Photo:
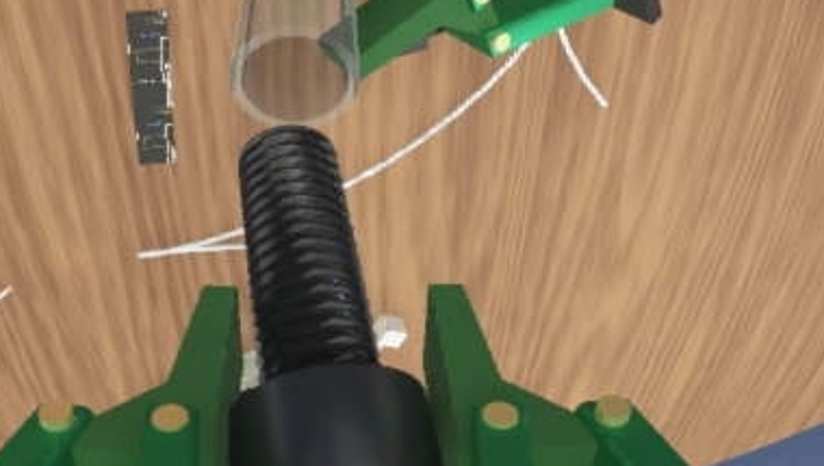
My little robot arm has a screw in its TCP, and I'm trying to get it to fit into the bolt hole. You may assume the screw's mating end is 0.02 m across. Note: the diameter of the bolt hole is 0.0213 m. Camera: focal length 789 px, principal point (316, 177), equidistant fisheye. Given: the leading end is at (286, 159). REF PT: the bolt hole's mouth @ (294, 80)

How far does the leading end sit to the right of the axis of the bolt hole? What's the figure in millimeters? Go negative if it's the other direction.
-1
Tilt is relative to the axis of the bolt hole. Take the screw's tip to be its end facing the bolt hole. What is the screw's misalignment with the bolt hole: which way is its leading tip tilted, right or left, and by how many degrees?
Left, 8 degrees
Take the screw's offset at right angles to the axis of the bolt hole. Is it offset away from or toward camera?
Away
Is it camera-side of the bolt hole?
No.
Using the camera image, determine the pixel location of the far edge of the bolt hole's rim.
(292, 121)
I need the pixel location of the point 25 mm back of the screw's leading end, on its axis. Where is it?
(302, 260)
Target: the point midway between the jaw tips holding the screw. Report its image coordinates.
(333, 327)
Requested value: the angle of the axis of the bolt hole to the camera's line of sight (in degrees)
38
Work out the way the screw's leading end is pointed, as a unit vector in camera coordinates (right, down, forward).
[-0.13, -0.72, 0.68]
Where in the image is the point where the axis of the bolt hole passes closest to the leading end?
(293, 116)
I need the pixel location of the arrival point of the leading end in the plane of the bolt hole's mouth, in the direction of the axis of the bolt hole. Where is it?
(288, 123)
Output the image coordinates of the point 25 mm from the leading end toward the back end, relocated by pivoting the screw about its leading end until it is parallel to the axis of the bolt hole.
(282, 258)
